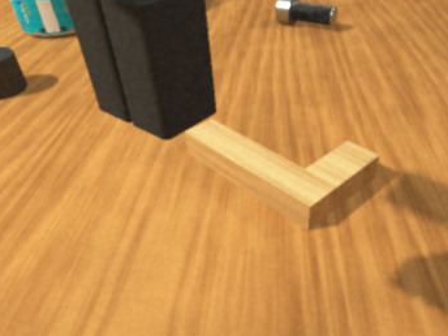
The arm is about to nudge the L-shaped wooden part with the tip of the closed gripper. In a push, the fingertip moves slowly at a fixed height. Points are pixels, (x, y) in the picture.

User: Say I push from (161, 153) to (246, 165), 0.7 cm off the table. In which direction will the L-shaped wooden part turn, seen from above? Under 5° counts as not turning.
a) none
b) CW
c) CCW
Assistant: b
